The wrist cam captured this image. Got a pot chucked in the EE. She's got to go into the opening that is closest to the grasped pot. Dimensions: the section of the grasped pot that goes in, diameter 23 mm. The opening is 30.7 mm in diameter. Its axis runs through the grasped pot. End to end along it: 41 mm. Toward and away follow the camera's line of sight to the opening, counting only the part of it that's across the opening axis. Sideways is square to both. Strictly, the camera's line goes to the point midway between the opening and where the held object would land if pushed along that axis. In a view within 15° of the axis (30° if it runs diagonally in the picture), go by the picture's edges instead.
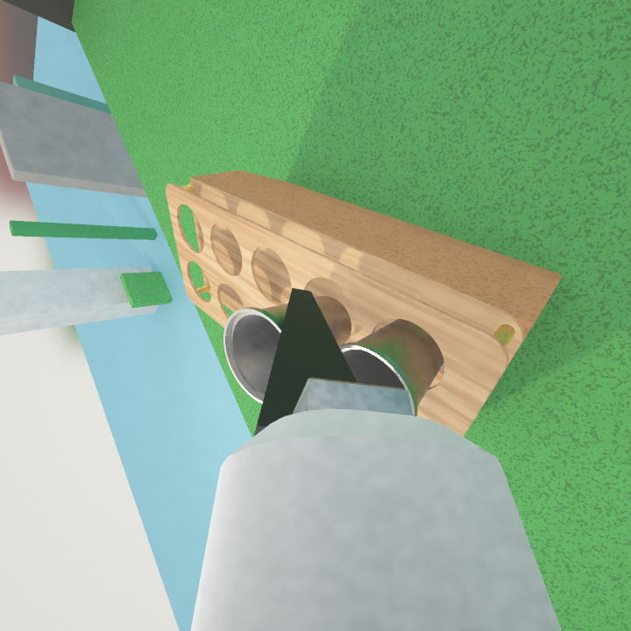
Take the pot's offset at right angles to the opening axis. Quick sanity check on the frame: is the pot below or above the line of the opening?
Below
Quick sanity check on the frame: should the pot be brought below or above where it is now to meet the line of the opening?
Above
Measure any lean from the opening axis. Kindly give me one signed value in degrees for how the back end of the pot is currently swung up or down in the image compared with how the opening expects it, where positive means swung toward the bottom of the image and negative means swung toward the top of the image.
-3°
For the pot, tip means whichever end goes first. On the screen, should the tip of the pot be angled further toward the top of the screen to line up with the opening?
Yes
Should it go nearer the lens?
No
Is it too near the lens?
Yes
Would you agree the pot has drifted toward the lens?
Yes
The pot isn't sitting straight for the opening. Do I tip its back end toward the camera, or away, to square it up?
Away
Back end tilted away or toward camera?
toward
